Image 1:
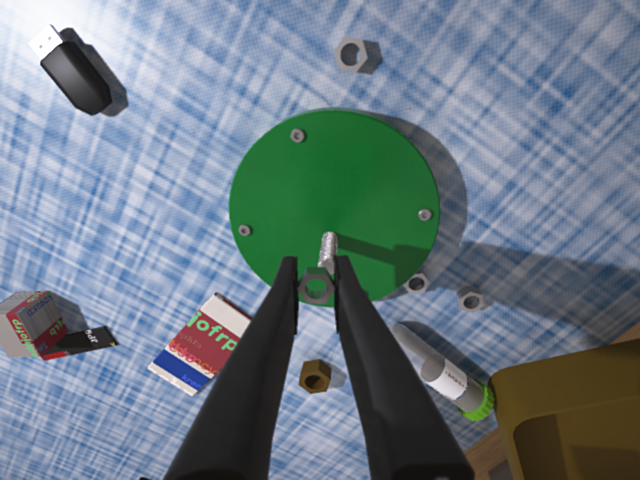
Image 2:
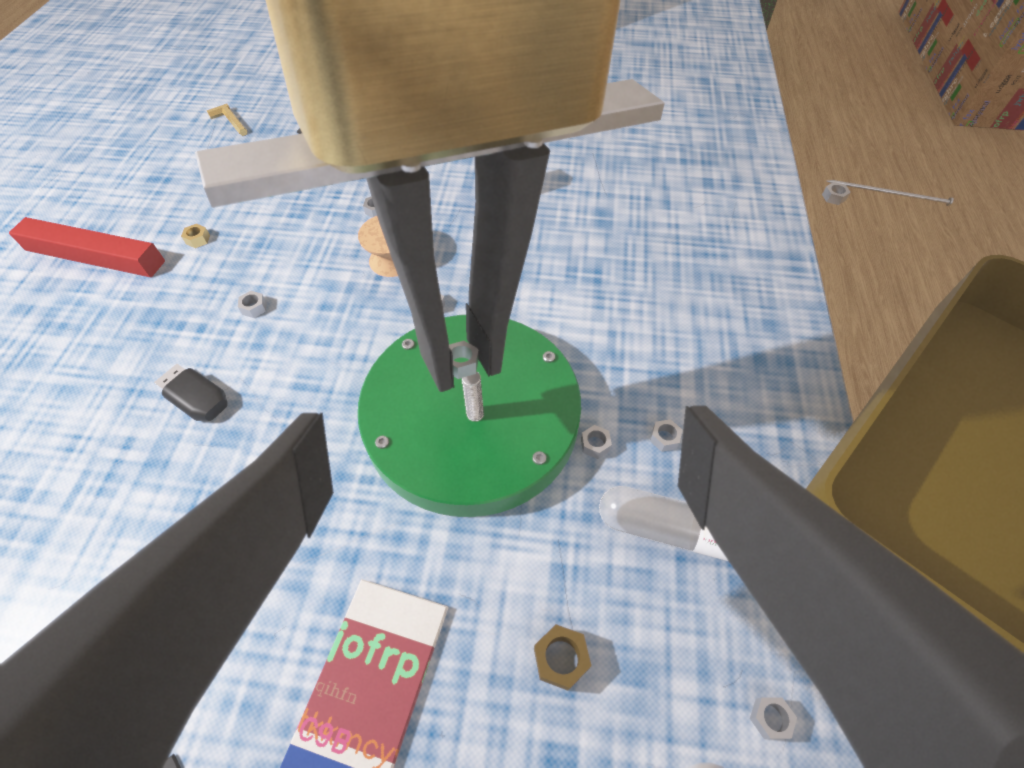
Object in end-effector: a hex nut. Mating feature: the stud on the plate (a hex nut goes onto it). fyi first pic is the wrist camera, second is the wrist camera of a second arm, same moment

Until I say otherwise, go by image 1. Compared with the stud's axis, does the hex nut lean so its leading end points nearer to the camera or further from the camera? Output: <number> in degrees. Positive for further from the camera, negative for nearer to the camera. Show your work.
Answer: Leading end at [316, 281]
10 mm back along its center line: [316, 293]
If it were straight, that would be at [314, 295]
The difference has a component of 2.2 px nearer to the camera
At about 2.2 px/mm, that's 2.2 / 2.2 = 1.0 mm
Its back end leans asin(1.0 / 10) = 6° that way, so its leading end points further from the camera
So: 6

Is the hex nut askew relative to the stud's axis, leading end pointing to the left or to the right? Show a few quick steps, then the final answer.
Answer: Leading end at [316, 281]
10 mm back along its center line: [316, 293]
If it were straight, that would be at [314, 295]
The difference has a component of 2.1 px to the right
At about 2.63 px/mm, that's 2.1 / 2.63 = 0.8 mm
Its back end leans asin(0.8 / 10) = 5° that way, so its leading end points to the left
So: left

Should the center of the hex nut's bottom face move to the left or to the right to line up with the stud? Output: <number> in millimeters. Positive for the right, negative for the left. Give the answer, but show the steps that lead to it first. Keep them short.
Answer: Leading end at [316, 281], stud at [326, 268]
Gap along the axis ≈ 10.7 mm
Pushed straight on, it lands at [318, 268]
Its miss has a component of 8.3 px to the left
Scale that way ≈ 2.32 px/mm
Offset = 8.3 / 2.32 = 3.6 mm
So: 3.6
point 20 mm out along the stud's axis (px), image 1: [323, 294]
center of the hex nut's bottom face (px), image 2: [461, 365]
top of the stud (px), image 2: [471, 377]
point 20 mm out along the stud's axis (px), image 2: [468, 348]
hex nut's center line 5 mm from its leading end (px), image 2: [461, 357]
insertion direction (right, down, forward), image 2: [0.00, 0.55, 0.84]
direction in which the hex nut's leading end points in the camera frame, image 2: [-0.04, 0.65, 0.76]
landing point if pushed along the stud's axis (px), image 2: [463, 380]

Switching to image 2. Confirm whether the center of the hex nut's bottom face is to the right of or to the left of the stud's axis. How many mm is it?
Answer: left, 3.4 mm

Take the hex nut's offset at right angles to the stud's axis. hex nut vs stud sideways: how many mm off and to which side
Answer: 3.4 mm, left
